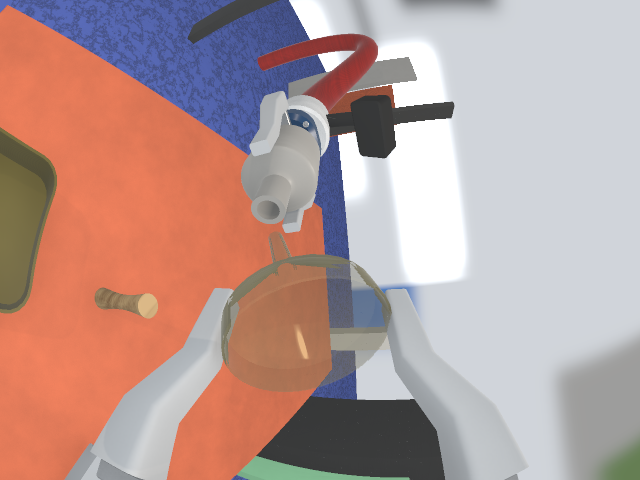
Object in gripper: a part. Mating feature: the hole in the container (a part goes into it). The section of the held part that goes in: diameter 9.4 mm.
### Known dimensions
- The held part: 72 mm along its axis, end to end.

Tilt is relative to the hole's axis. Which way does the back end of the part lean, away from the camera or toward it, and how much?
Toward the camera, 20 degrees.
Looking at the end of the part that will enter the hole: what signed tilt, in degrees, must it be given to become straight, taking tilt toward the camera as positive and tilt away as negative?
20°
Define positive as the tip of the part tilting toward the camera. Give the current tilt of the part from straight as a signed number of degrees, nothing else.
-20
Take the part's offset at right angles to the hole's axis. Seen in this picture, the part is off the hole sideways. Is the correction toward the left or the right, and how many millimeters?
Toward the left, 8 mm
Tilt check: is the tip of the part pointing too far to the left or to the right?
left
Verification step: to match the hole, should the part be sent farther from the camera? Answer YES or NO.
NO
